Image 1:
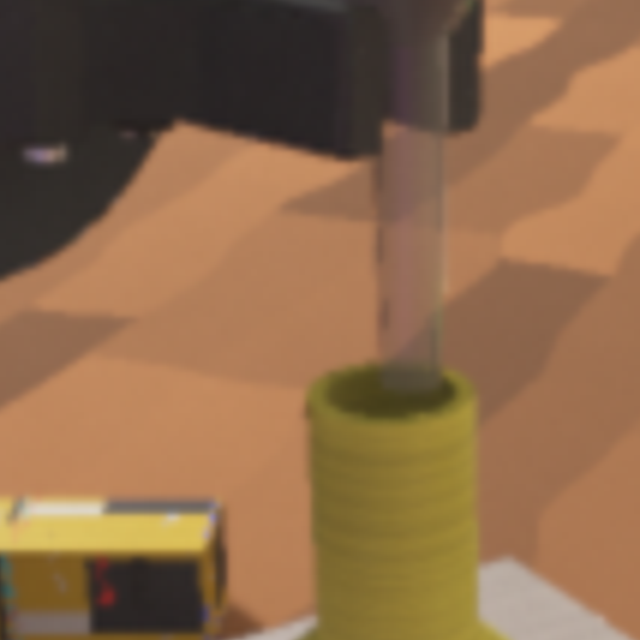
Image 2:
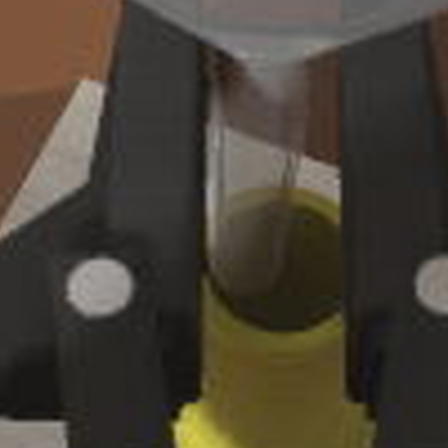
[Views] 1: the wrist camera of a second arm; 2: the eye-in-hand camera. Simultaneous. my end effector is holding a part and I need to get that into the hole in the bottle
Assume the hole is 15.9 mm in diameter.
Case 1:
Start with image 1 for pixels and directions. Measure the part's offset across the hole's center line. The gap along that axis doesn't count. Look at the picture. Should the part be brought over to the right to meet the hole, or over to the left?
left
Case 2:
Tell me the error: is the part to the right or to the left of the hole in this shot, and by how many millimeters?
To the right, 2.5 millimeters
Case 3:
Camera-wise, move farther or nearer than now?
Nearer
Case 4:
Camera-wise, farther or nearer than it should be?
Farther
